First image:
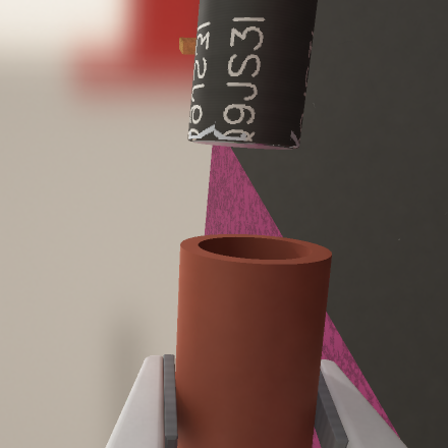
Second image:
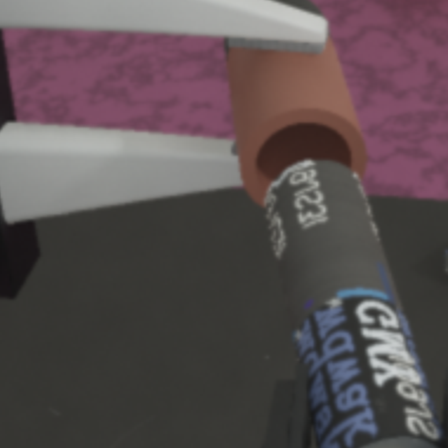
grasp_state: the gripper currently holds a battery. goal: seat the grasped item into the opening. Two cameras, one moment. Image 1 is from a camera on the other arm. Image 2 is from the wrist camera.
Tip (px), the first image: [242, 145]
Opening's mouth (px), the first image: [254, 247]
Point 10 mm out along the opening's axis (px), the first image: [258, 189]
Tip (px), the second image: [314, 199]
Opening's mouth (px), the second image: [303, 164]
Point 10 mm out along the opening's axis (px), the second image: [310, 191]
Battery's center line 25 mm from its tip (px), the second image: [338, 288]
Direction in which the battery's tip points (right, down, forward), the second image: [-0.22, -0.74, 0.64]
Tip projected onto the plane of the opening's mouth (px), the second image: [303, 150]
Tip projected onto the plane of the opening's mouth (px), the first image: [236, 246]

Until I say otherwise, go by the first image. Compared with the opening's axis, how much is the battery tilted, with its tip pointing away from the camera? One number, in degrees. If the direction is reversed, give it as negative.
-2.4

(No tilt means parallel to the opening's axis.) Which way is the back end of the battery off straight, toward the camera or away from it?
Away from the camera, by 2.4°.

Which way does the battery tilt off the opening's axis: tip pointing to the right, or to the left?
Left

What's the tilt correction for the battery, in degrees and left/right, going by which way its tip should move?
2.4° right
